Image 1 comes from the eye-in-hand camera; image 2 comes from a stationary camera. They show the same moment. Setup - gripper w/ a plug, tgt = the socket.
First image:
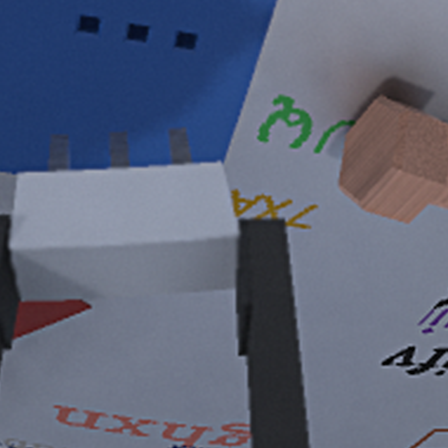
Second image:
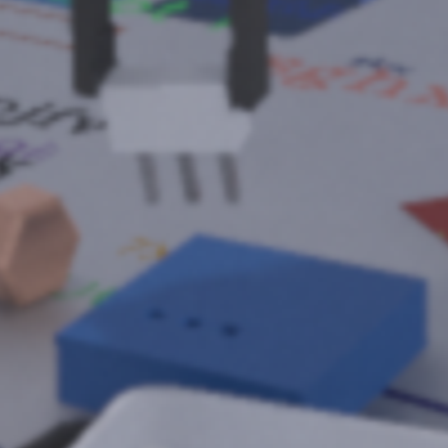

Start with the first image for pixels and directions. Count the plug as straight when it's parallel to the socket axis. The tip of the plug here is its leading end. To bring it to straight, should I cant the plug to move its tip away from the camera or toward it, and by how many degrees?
Tip toward the camera, 10.5°
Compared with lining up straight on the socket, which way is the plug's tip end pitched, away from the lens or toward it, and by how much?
Away from the lens, 10.5°
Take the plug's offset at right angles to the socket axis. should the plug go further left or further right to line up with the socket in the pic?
further right
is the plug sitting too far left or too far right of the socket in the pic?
too far left
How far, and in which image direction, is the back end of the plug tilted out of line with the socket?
5.0° to the right
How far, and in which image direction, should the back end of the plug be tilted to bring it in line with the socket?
5.0° to the left
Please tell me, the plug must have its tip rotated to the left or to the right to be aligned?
To the right.
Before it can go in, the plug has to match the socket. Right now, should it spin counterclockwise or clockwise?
clockwise
